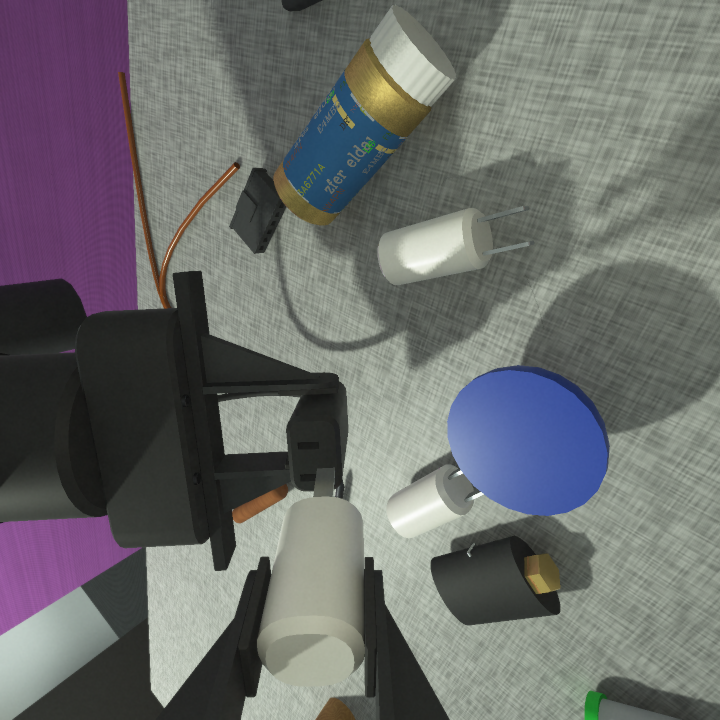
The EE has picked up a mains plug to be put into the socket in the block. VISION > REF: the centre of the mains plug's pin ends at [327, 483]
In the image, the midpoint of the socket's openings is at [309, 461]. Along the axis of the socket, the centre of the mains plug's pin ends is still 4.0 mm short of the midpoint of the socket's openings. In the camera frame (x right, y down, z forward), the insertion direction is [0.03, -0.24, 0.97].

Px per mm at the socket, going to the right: 2.7
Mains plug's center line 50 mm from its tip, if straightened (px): [308, 587]
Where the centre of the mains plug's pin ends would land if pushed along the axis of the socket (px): [328, 477]
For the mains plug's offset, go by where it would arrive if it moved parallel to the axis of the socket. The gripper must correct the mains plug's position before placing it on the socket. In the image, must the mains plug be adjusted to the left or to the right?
To the left
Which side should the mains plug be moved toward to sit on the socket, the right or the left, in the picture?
left
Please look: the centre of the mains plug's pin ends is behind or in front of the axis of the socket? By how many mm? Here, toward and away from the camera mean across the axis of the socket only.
Behind, 4.6 mm
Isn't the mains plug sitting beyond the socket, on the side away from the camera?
Yes
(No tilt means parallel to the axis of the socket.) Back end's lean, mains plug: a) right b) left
a
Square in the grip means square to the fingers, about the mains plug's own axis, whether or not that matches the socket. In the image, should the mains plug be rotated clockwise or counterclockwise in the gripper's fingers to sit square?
clockwise
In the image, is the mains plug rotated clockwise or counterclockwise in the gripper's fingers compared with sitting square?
counterclockwise
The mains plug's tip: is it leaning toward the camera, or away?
toward
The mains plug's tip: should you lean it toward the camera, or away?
away
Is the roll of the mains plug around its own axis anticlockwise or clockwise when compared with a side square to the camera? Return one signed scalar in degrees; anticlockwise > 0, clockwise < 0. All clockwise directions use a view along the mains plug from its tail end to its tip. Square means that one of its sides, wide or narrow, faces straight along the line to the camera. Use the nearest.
10
